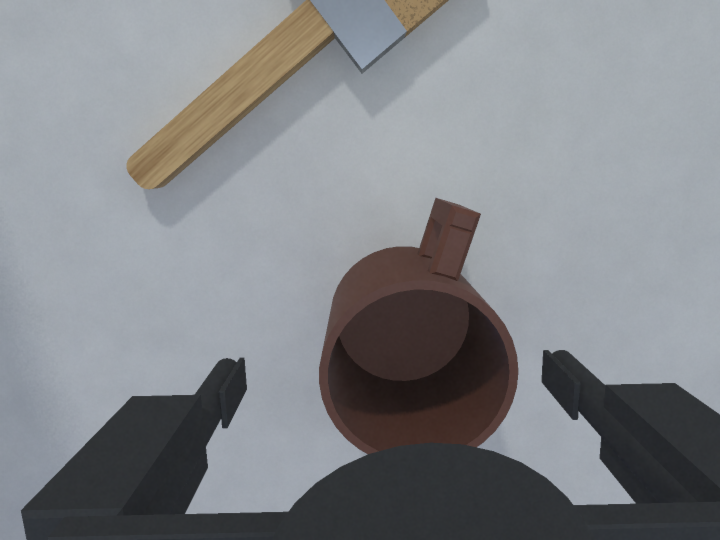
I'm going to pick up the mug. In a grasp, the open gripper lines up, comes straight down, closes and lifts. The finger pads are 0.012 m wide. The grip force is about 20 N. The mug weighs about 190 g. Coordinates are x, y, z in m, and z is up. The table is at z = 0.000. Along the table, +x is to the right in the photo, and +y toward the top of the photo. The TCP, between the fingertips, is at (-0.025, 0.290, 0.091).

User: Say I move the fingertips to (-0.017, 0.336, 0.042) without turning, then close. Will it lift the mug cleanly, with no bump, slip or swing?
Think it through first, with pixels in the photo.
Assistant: Open fingertips: (284, 226) and (527, 220)
Their height above the table: 0.042 m
Way in: clear.
The fingers overlap it by 0.023 m from their tips.
Width at the pads: 0.012 m
Once gripped, the pads press on it head-on.
Weight: about 190 g
Center of mass: (411, 326), 0.053 m horizontally from the middle of where it's gripped
The pads can hold that.
Answer: Yes.
